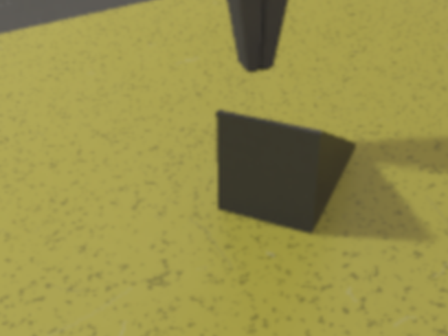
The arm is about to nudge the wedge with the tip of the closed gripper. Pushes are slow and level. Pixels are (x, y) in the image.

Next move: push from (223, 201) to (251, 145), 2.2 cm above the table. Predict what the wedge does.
It slides, and turns clockwise by about 15° (seen from above).

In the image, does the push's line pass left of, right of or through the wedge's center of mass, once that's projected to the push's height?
Left of it

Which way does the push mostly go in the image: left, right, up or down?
up
